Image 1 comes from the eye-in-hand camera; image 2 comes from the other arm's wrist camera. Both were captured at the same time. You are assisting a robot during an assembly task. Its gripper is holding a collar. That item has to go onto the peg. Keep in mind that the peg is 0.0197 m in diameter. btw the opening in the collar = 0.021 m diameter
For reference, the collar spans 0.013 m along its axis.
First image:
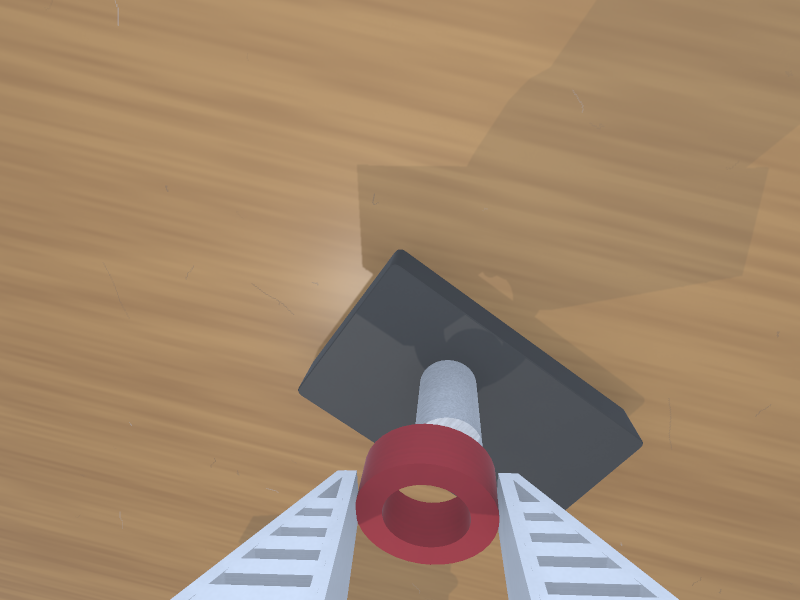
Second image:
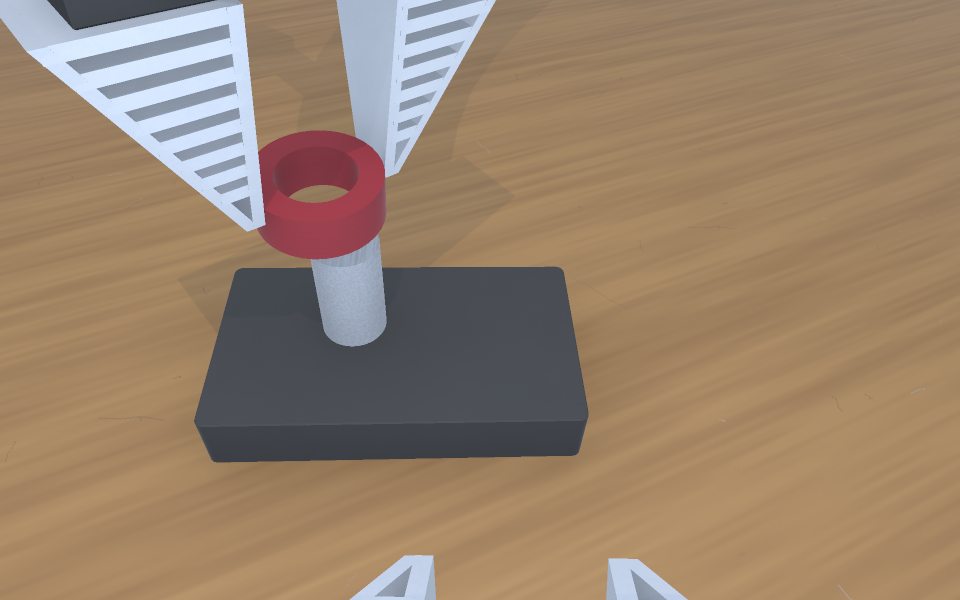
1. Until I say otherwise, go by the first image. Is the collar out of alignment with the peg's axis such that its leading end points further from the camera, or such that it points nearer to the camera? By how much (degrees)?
5° nearer
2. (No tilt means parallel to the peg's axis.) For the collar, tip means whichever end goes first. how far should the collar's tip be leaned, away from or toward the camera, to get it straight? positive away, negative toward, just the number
+5°
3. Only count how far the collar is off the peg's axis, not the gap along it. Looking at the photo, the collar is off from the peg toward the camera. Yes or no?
Yes
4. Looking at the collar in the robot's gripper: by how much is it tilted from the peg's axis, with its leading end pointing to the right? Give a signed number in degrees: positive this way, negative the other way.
+1
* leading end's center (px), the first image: (429, 474)
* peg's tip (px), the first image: (447, 446)
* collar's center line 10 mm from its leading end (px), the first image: (426, 505)
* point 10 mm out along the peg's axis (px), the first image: (447, 470)
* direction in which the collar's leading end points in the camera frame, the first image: [0.11, -0.44, 0.89]
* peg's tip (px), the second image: (344, 242)
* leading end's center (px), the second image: (321, 212)
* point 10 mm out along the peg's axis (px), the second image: (340, 214)
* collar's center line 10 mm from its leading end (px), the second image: (317, 183)
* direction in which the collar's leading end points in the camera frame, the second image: [-0.08, 0.62, 0.78]
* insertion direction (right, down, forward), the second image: [-0.04, 0.69, 0.73]
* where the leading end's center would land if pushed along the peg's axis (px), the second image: (327, 247)
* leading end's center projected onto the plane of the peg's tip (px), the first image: (431, 442)
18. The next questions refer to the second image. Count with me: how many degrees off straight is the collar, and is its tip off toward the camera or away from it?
5 degrees, away from the camera.
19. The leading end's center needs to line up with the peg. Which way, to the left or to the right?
right
